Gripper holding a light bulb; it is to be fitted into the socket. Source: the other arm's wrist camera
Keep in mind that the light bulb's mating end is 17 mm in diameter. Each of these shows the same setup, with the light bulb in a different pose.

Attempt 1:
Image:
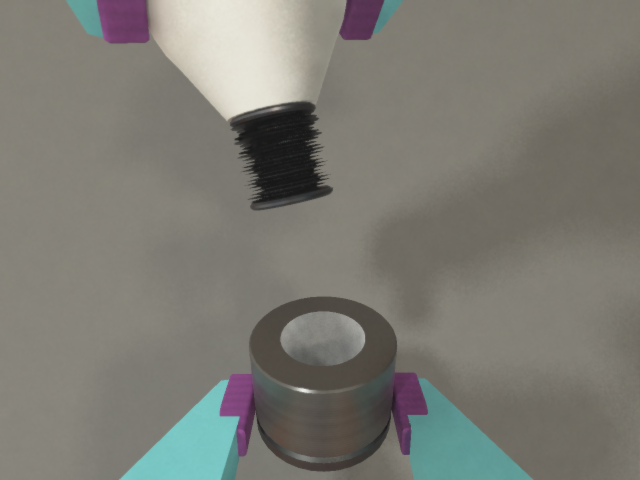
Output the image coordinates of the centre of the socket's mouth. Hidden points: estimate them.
(322, 336)
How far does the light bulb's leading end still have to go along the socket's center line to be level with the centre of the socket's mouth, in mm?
30.2 mm

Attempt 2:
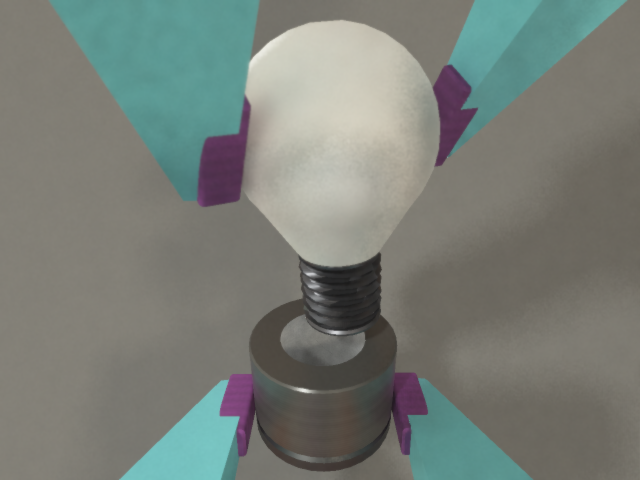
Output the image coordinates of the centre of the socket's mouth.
(322, 336)
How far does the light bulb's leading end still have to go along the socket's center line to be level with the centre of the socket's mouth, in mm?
4.7 mm

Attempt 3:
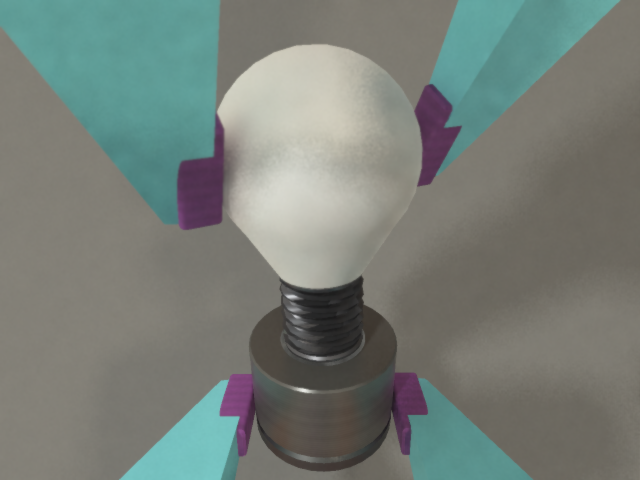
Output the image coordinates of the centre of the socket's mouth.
(322, 336)
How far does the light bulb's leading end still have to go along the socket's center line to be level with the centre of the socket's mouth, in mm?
1.3 mm

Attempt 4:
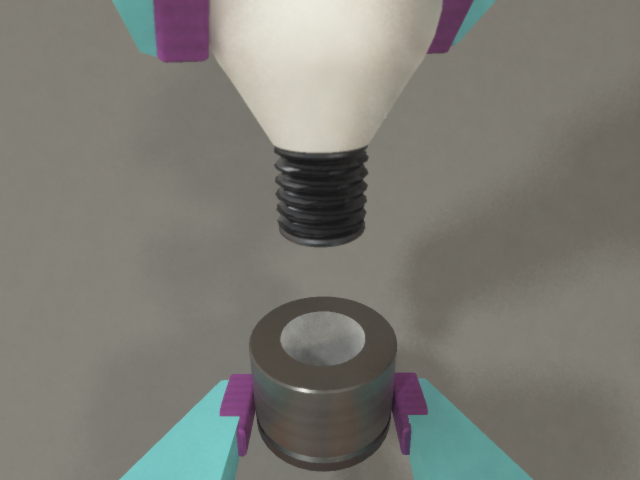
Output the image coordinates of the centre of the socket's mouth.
(322, 336)
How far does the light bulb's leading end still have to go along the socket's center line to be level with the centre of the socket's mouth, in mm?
25.7 mm

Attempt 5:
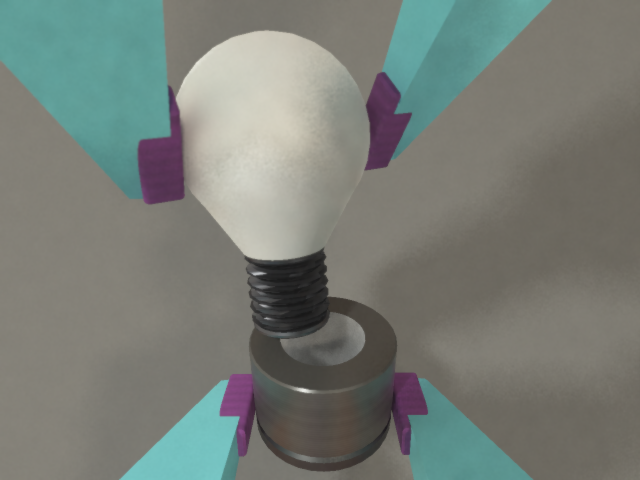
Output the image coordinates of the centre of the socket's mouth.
(322, 336)
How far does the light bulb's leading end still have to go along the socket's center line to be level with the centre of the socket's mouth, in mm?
3.8 mm

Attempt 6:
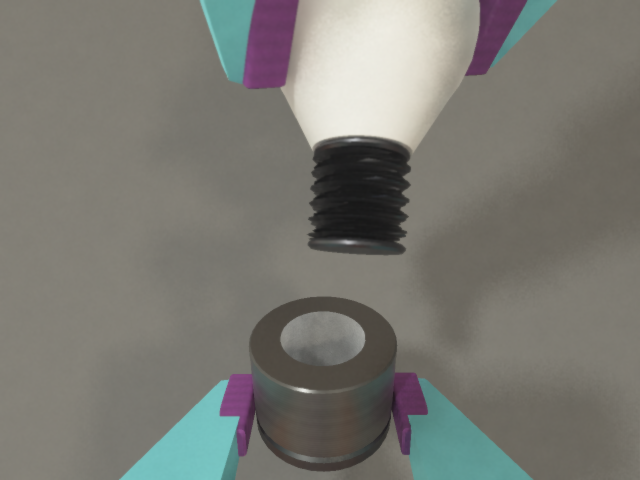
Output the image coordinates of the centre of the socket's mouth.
(322, 336)
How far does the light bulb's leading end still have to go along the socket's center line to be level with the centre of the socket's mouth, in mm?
26.6 mm

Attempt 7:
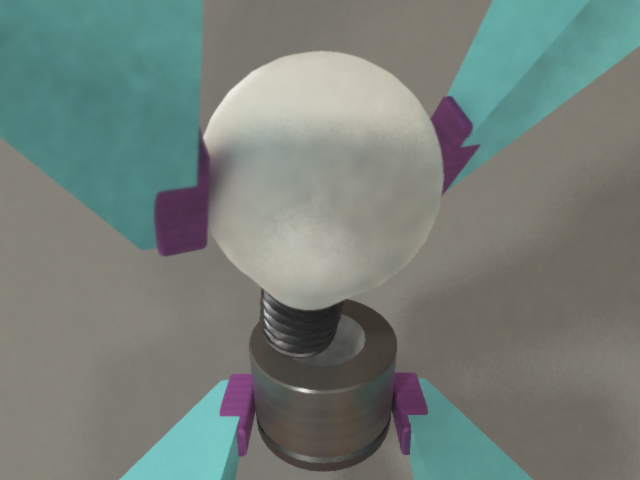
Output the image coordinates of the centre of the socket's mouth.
(322, 336)
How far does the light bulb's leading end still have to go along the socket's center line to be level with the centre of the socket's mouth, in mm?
2.7 mm

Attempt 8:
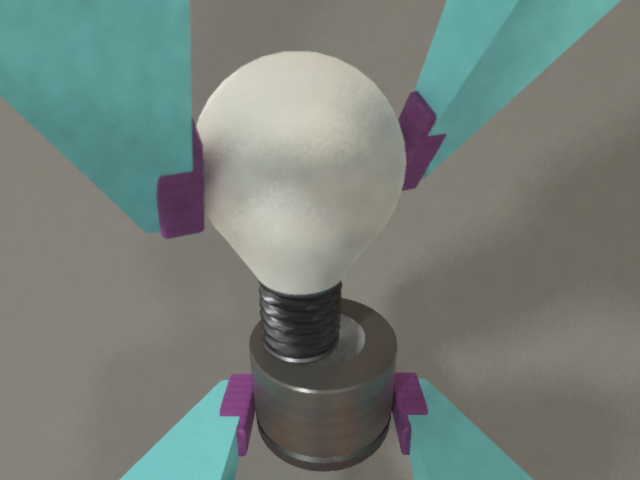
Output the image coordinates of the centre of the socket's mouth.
(322, 336)
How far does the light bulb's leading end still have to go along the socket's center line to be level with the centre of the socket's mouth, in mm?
0.4 mm
